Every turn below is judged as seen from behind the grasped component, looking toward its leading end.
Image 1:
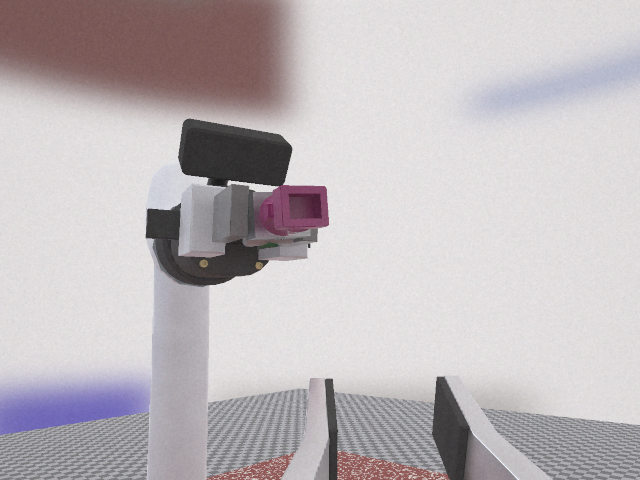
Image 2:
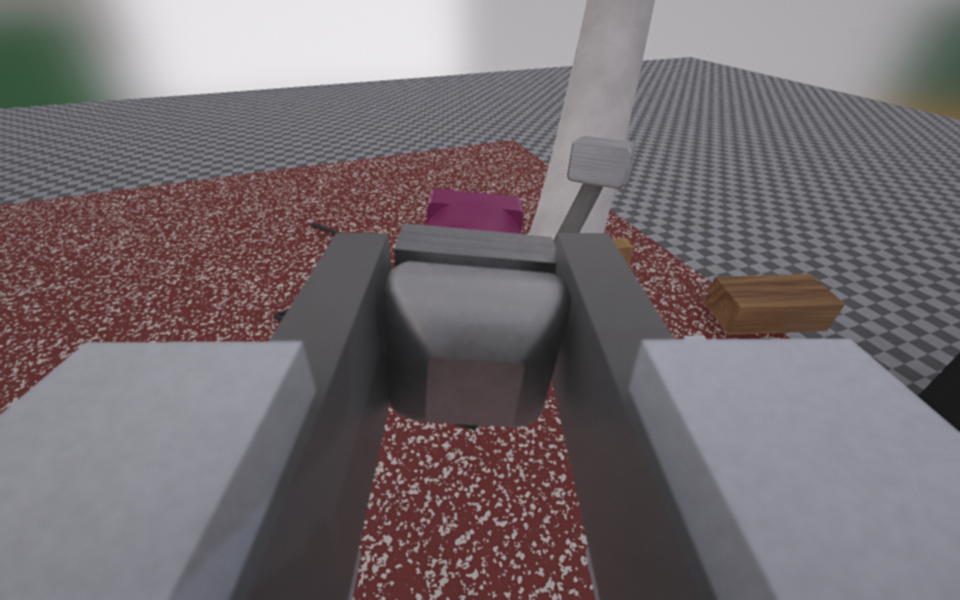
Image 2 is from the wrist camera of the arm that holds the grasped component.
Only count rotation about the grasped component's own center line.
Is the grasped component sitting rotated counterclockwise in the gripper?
No

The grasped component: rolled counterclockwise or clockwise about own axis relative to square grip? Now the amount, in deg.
6° clockwise
